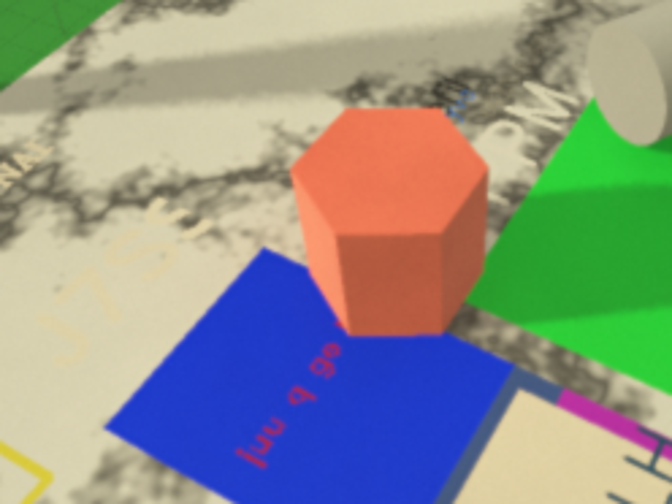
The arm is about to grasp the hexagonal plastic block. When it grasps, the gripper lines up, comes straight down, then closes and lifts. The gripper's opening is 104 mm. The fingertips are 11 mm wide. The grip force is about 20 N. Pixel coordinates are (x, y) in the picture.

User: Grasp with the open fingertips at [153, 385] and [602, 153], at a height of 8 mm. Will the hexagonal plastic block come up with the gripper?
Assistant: Yes
